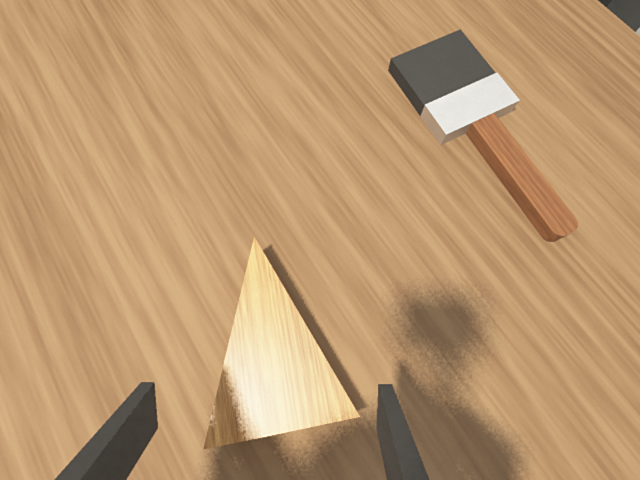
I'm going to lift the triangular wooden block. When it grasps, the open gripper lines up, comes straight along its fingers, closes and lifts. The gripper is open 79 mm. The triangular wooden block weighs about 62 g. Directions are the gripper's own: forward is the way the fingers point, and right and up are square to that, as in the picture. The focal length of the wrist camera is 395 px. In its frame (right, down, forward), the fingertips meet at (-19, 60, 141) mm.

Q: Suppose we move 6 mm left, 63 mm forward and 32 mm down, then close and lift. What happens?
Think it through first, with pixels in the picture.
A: Open fingertips: (197, 387) and (346, 388)
Their height above the table: 11 mm
Way in: a finger hits the triangular wooden block at (349, 418).
Answer: A finger hits the triangular wooden block on the way in.

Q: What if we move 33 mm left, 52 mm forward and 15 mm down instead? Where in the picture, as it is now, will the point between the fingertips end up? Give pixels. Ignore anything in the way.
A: (215, 369)

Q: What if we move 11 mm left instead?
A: (234, 406)

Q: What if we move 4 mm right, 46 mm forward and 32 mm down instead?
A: (289, 408)
